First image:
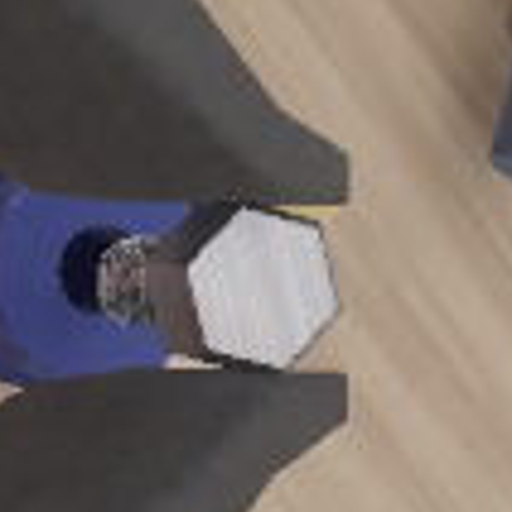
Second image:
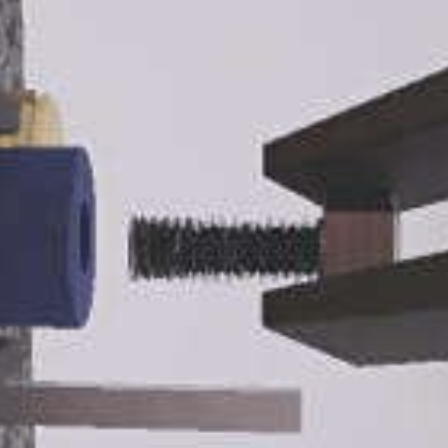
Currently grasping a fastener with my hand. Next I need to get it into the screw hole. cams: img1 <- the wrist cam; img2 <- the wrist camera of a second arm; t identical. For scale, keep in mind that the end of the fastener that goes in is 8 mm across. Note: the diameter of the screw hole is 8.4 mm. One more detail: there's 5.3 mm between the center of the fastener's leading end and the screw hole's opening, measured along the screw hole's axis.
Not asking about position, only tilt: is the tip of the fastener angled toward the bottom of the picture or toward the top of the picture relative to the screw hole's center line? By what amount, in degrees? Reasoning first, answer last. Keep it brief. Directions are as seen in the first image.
Tip at [136, 280]
20 mm back along its center line: [219, 285]
If it were straight, that would be at [217, 284]
The difference has a component of 1.4 px toward the bottom of the picture
At about 12.57 px/mm, that's 1.4 / 12.57 = 0.1 mm
Its tail end leans asin(0.1 / 20) = 0° that way
Final answer: 0°

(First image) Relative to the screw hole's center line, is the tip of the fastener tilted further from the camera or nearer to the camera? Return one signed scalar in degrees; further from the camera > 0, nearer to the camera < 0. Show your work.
Tip at [136, 280]
20 mm back along its center line: [219, 285]
If it were straight, that would be at [217, 284]
The difference has a component of 2.1 px further from the camera
At about 11.85 px/mm, that's 2.1 / 11.85 = 0.2 mm
Its tail end leans asin(0.2 / 20) = 1° that way, so its tip points nearer to the camera
Final answer: -1
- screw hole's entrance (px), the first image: [103, 271]
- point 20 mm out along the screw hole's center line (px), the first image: [178, 273]
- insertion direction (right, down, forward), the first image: [-0.38, 0.00, 0.92]
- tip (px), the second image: [131, 248]
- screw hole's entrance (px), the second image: [84, 237]
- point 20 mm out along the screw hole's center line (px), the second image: [263, 238]
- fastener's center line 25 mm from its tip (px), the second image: [358, 251]
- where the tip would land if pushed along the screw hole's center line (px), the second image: [85, 248]
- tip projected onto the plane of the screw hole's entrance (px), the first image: [117, 280]

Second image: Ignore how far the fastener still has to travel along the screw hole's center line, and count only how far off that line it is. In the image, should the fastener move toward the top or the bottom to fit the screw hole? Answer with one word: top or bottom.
top

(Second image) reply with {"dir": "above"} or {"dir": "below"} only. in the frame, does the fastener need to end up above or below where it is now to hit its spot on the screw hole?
{"dir": "above"}
